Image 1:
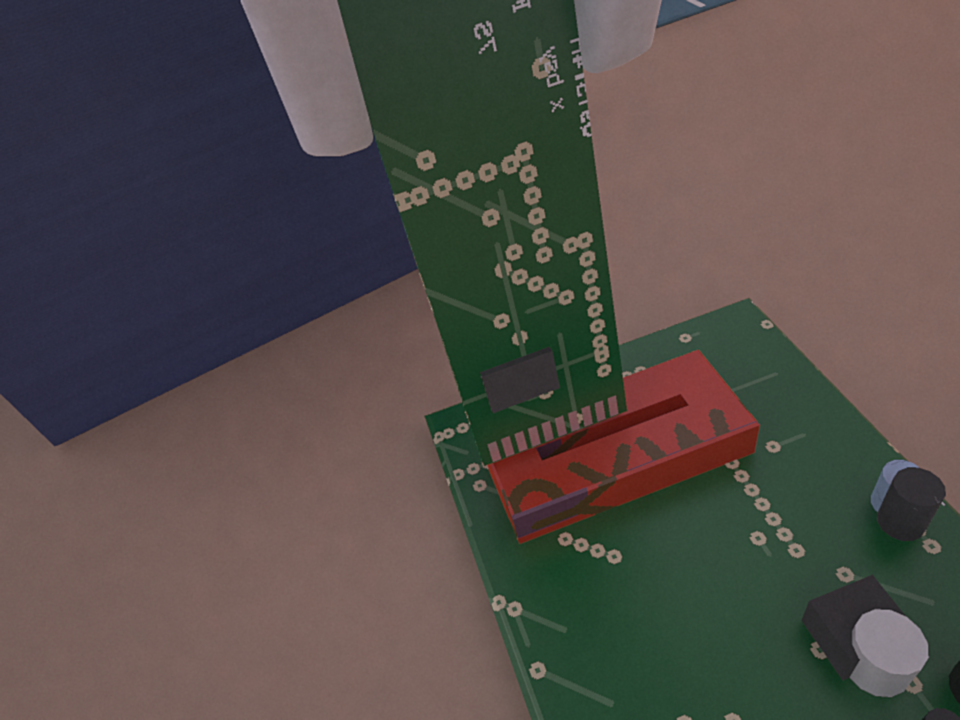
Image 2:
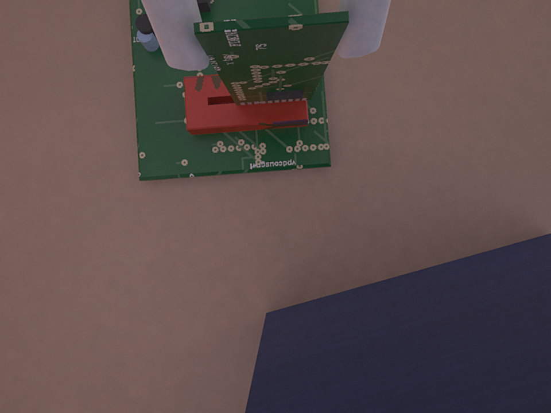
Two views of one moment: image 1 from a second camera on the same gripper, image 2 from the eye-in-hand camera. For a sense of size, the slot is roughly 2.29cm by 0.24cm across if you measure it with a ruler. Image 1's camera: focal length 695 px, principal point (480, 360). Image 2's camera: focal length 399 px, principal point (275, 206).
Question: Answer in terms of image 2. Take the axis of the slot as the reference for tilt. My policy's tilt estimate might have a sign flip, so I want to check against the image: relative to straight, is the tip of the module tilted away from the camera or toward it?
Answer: The tip is tilted away from the camera.

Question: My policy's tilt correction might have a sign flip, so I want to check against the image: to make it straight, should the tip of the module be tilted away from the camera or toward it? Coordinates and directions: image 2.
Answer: The tip should be tilted toward the camera.

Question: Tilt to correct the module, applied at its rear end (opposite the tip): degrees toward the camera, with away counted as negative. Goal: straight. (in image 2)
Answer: -8°

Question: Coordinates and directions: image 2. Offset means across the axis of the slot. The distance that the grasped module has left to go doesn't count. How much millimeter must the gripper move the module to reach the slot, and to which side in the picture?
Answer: 8.0 mm to the left

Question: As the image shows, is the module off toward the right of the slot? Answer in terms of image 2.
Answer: Yes

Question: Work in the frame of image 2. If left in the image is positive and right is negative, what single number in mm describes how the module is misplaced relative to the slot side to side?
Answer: -8.0 mm

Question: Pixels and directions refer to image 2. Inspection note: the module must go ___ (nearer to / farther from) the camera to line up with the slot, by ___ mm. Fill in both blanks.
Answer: Farther from, 2.5 mm

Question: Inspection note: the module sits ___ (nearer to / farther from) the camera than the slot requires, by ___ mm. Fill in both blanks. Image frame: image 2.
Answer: Nearer to, 2.5 mm

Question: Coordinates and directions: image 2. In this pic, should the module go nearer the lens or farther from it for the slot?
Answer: Farther
